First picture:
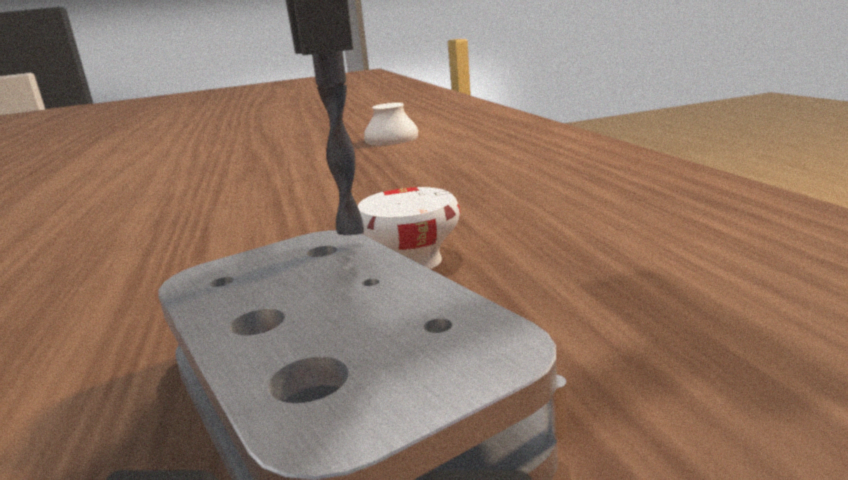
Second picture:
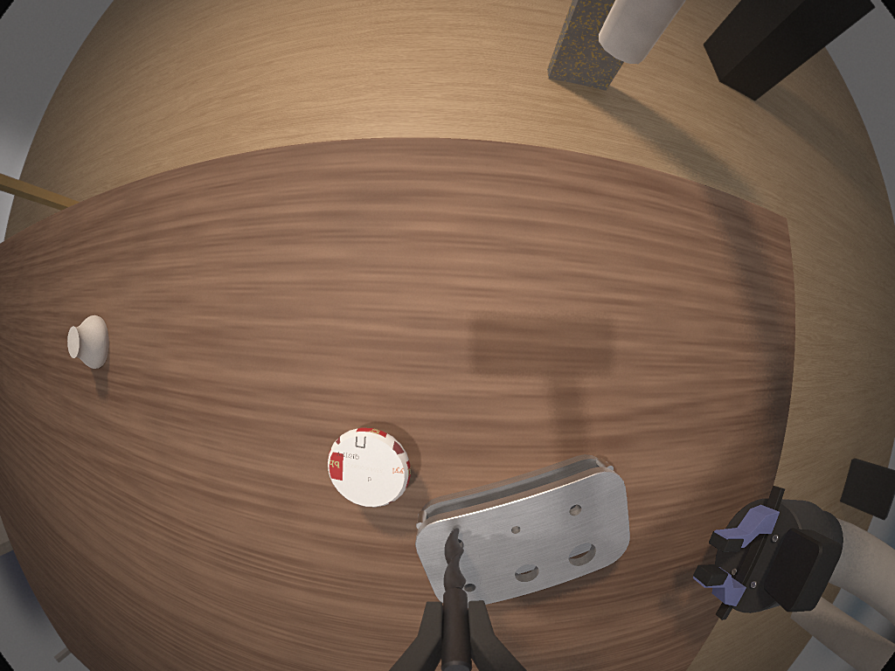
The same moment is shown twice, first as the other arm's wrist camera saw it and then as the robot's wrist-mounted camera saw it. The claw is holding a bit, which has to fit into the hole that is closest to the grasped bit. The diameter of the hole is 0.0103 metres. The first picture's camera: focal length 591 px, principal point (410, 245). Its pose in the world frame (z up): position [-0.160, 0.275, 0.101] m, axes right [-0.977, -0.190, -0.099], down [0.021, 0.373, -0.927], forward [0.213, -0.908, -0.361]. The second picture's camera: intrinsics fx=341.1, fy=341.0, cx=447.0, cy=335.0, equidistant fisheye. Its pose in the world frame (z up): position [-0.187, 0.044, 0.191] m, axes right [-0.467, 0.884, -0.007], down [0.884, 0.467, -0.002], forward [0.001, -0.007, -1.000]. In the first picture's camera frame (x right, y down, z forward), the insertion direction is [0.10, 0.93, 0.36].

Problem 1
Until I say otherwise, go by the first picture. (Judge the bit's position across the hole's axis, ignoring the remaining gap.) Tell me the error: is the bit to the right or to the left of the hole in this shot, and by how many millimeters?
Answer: To the right, 10 millimeters
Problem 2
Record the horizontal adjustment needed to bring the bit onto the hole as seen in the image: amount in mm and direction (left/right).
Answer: 10 mm left
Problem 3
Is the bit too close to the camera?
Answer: No.
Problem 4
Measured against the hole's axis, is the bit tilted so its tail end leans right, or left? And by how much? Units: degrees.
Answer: right, 1°
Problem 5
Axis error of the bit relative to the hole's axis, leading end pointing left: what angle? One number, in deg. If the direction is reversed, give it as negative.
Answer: 1
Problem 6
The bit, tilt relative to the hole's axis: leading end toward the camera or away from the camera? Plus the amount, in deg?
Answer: 0°
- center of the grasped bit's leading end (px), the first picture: (350, 233)
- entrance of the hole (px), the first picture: (322, 251)
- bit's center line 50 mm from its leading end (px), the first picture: (331, 81)
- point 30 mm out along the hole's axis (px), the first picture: (307, 164)
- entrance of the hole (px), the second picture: (454, 545)
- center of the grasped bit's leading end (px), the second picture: (453, 534)
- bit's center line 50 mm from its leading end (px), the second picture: (455, 596)
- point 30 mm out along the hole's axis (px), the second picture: (455, 579)
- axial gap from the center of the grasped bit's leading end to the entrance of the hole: 4 mm
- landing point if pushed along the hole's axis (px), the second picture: (453, 530)
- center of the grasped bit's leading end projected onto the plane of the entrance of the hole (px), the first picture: (352, 244)
